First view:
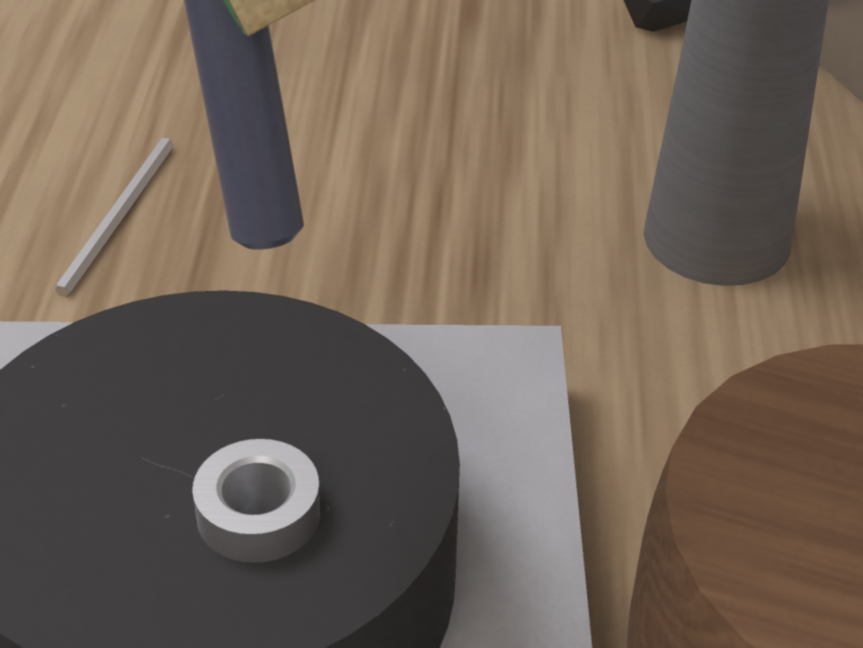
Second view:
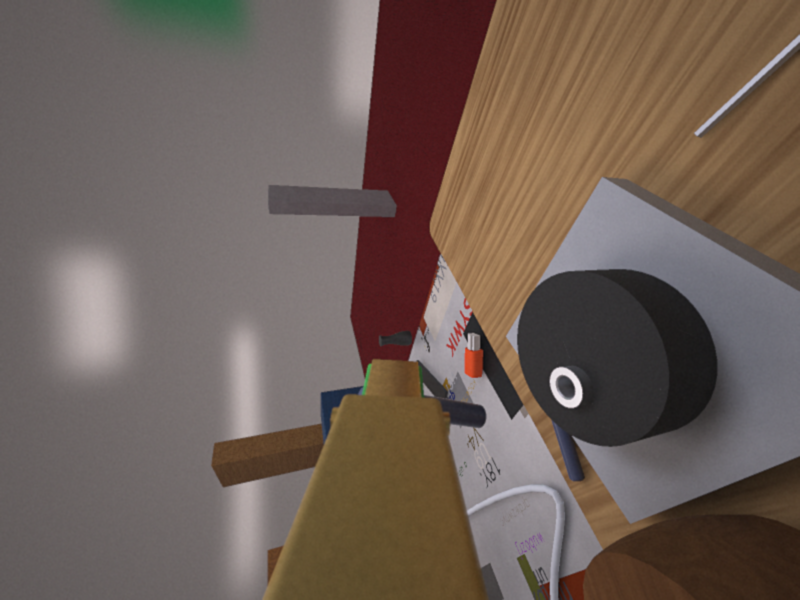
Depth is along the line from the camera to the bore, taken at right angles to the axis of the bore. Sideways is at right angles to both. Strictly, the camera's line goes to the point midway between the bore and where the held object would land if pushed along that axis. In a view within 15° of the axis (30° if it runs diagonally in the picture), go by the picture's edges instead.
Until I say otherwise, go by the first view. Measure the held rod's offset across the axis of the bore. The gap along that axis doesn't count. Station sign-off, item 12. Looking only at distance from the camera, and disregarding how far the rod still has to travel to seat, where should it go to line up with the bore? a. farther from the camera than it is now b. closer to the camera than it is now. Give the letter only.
a
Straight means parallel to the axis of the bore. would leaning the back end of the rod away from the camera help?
no
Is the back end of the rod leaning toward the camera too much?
No
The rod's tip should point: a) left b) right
a
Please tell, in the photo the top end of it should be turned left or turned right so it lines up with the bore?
right
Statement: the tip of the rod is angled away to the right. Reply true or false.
true
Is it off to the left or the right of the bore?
right
